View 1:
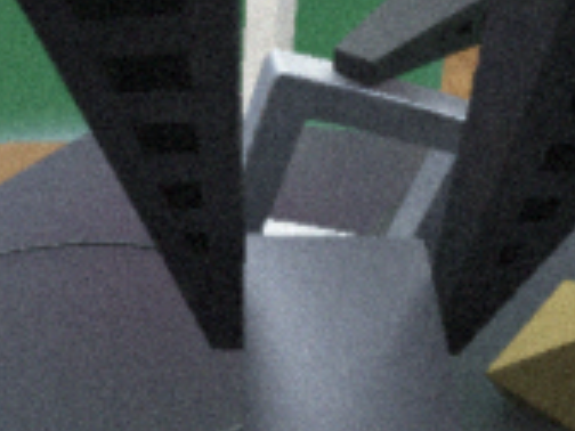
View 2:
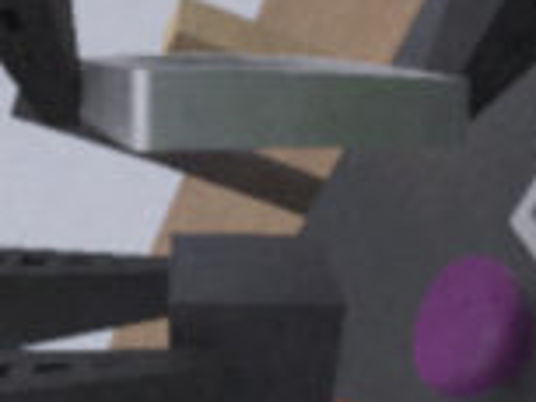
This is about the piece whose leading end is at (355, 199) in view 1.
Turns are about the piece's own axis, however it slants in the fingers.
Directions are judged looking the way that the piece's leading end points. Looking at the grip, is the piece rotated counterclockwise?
Yes

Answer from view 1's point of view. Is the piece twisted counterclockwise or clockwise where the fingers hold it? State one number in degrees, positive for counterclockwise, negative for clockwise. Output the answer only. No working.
-17

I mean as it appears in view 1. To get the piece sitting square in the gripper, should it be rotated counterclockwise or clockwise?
Counterclockwise
